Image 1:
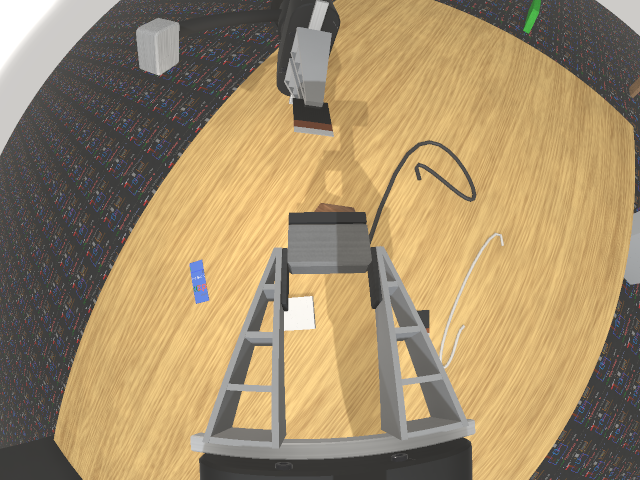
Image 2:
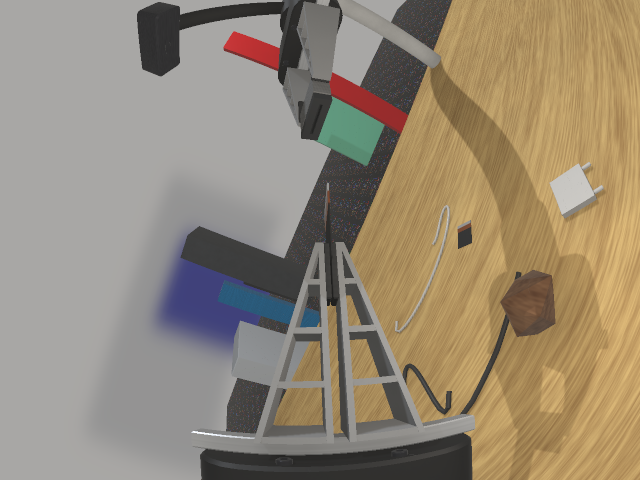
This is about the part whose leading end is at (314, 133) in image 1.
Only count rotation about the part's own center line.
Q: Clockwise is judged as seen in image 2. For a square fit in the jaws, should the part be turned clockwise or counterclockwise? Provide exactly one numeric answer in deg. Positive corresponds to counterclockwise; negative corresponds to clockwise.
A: 0
